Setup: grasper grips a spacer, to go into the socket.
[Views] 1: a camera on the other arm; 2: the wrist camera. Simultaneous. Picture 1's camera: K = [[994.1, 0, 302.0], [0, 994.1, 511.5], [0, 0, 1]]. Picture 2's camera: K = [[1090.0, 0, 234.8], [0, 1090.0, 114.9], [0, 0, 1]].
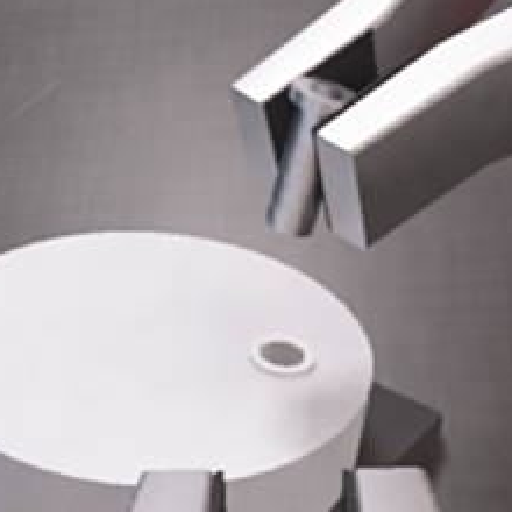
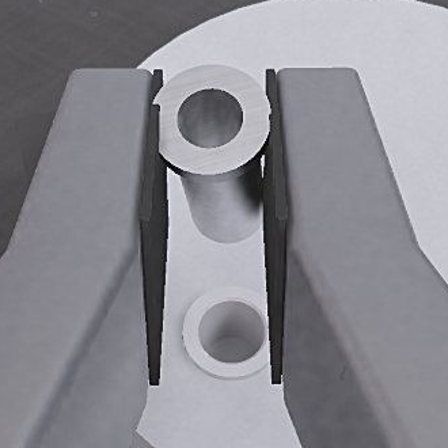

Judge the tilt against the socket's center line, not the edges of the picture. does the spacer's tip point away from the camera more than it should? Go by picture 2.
yes
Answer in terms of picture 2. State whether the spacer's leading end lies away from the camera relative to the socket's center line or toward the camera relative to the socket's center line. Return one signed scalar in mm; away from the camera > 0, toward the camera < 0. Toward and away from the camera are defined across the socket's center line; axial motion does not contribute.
2.7
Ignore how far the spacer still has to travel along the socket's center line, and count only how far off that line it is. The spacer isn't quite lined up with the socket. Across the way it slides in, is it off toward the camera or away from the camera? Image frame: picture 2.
away
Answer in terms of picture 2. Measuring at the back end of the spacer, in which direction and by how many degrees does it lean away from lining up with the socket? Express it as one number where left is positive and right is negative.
+4°
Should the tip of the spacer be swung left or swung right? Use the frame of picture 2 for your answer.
It should be swung left.
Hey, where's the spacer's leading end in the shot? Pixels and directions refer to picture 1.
(289, 224)
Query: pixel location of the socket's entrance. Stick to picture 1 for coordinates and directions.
(282, 352)
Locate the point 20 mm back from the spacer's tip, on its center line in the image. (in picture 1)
(324, 104)
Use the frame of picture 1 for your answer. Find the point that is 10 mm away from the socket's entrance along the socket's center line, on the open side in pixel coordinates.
(288, 305)
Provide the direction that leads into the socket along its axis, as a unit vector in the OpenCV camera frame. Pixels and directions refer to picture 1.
[-0.12, 0.73, 0.67]
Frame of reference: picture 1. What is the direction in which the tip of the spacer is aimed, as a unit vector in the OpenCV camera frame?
[-0.28, 0.74, 0.62]
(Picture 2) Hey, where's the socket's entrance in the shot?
(231, 330)
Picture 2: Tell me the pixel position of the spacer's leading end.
(228, 207)
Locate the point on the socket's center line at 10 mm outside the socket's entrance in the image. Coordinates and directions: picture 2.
(231, 295)
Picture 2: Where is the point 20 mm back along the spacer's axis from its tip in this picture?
(211, 126)
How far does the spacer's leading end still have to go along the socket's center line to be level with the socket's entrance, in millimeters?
26.1 mm
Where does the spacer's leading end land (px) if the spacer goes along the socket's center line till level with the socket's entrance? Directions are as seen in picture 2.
(228, 310)
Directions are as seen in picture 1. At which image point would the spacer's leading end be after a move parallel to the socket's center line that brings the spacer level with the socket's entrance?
(273, 358)
